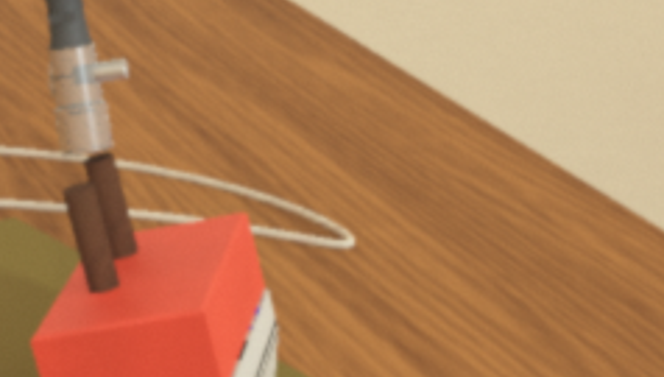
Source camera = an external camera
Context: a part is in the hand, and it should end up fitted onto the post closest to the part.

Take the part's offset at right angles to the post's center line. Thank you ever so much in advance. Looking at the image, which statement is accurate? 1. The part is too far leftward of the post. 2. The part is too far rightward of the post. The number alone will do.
1

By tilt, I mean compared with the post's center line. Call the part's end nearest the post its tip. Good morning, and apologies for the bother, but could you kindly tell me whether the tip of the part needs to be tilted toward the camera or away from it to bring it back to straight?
Away

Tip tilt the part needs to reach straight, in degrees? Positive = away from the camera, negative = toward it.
+7°

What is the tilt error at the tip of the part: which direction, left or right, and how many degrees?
Left, 6°
